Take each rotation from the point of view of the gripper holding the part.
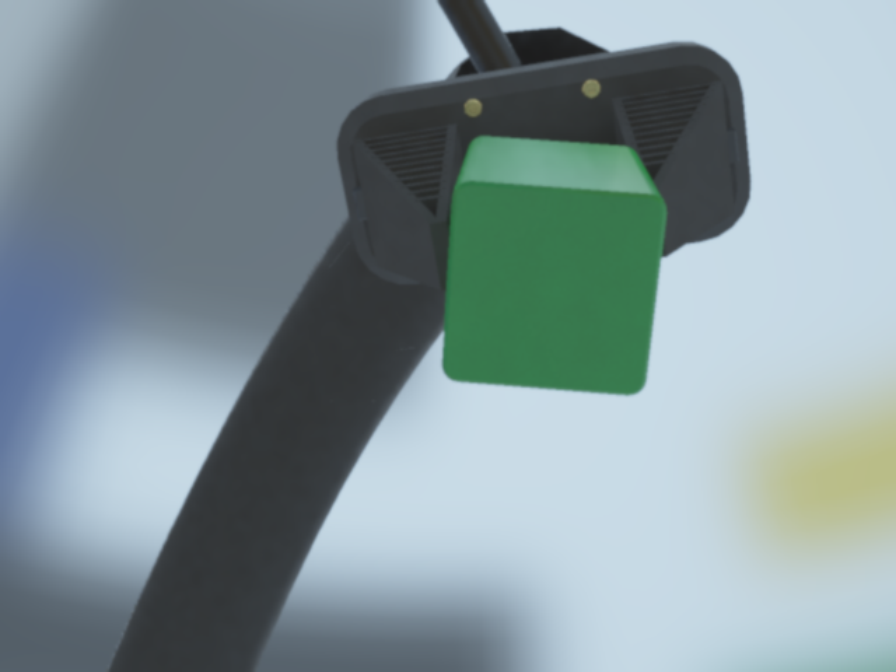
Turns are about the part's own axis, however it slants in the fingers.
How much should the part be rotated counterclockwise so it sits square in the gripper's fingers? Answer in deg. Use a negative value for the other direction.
-13
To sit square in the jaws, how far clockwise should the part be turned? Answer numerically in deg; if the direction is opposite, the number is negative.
13
